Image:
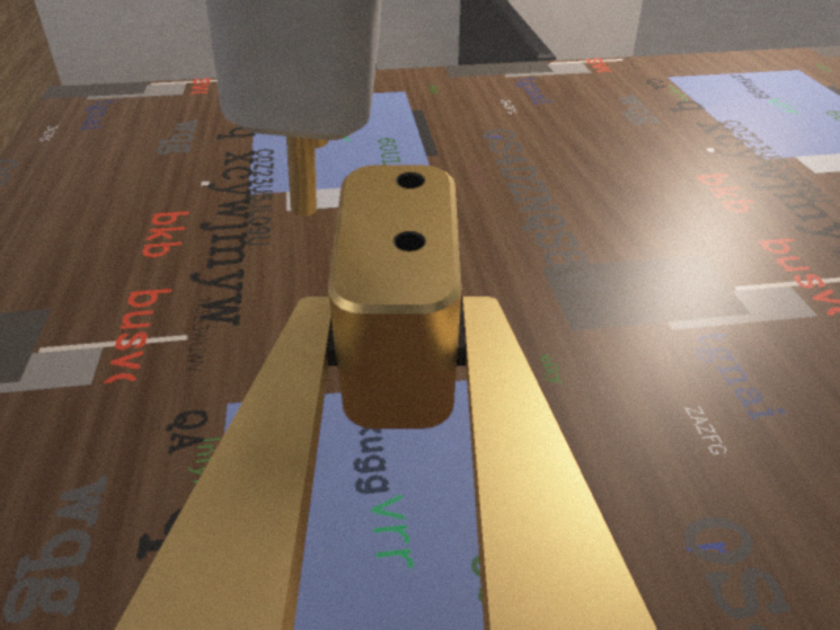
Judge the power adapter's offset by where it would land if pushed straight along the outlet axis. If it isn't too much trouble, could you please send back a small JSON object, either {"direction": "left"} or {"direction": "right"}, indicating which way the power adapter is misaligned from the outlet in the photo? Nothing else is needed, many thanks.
{"direction": "left"}
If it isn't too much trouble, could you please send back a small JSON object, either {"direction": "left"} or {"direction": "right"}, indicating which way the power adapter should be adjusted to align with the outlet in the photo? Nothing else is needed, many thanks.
{"direction": "right"}
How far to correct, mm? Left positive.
-17.5 mm
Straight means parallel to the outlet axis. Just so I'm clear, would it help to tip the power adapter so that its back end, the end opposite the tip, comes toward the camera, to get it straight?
No
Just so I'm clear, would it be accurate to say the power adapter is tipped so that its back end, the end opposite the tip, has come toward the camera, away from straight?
Yes
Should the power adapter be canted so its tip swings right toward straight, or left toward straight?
Right
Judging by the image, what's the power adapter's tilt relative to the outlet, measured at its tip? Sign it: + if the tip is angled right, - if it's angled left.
-5°
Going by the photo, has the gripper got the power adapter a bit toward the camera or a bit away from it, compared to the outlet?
A bit toward the camera, 1.4 mm.
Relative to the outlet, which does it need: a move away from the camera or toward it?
away
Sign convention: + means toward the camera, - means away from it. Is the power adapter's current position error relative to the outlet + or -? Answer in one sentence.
The error is +.
